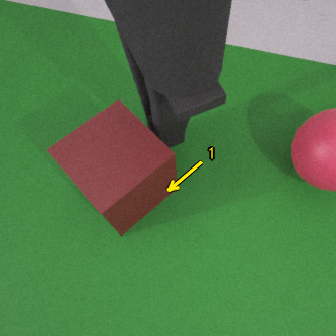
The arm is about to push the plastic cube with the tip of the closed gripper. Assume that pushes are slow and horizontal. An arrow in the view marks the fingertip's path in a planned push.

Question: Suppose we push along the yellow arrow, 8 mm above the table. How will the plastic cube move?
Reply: It slides, and turns clockwise by about 20° (seen from above).
